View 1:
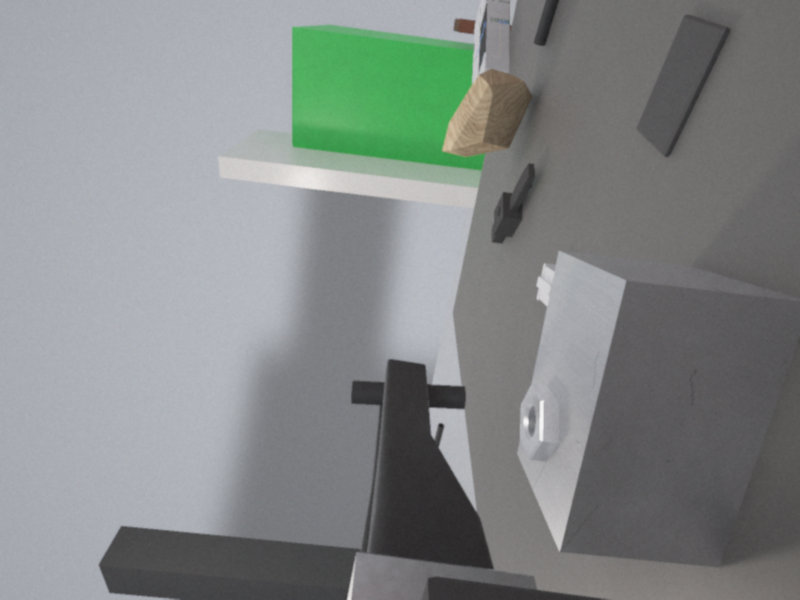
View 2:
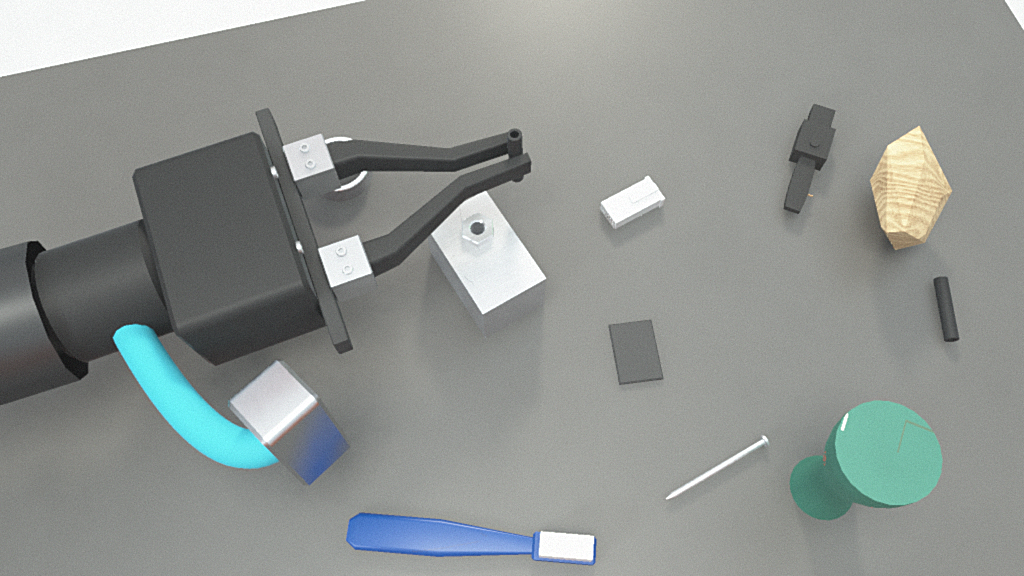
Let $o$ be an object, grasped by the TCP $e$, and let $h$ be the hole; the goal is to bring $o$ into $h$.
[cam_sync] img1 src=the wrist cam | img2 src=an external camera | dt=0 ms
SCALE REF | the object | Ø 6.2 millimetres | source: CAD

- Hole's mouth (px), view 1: [529, 421]
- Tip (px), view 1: [464, 397]
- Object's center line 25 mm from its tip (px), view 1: [370, 393]
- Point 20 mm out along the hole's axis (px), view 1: [435, 411]
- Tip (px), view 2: [516, 176]
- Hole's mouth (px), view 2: [477, 227]
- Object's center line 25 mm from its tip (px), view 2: [514, 141]
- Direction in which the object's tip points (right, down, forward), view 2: [0.04, 0.45, 0.89]
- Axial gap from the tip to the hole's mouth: 9 mm
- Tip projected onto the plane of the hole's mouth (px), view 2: [516, 187]
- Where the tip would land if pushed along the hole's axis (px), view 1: [498, 401]
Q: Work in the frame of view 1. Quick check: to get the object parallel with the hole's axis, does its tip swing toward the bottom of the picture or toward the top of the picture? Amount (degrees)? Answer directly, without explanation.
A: Down, 3°
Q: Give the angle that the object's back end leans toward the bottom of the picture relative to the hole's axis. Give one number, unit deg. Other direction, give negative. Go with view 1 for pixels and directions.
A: 3
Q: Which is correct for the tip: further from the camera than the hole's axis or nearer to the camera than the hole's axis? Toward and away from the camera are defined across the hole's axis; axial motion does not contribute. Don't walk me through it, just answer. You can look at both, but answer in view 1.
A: Further
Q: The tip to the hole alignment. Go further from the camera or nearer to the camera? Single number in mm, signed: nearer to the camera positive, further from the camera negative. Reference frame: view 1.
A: 26
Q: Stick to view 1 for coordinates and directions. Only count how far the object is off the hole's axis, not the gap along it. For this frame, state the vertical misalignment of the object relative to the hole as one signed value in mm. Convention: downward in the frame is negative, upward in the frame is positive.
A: +4 mm
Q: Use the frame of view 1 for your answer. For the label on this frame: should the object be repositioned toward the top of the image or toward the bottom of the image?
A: Bottom
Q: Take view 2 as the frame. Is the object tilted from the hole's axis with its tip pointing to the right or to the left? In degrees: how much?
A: Right, 2°
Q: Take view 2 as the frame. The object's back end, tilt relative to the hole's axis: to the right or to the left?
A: Left
